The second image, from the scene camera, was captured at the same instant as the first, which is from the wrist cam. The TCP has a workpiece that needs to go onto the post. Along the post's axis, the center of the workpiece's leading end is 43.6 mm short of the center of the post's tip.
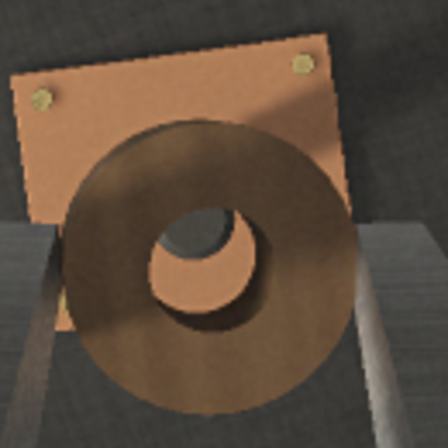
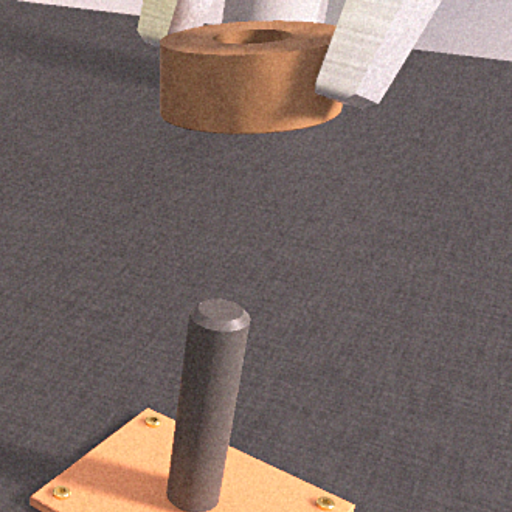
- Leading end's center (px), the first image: [197, 255]
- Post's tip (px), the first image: [193, 220]
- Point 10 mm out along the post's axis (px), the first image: [195, 229]
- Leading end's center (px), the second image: [248, 110]
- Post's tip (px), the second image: [220, 309]
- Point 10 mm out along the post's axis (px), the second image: [227, 267]
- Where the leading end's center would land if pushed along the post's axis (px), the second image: [218, 312]
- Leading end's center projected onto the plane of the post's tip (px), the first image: [189, 211]
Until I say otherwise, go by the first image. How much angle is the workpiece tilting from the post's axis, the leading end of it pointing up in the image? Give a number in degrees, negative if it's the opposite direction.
-1
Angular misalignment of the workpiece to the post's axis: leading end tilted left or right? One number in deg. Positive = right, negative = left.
-6
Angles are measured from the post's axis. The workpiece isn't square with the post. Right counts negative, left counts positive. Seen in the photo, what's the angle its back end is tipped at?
-6°
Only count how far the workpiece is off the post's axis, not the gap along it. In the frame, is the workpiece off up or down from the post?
up
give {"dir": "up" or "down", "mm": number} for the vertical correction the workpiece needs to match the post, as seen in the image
{"dir": "down", "mm": 1.5}
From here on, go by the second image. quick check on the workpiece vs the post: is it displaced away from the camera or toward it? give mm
toward the camera, 1.5 mm
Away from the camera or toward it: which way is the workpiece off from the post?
toward
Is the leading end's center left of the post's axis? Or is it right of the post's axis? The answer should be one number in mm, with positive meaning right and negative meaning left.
-0.4
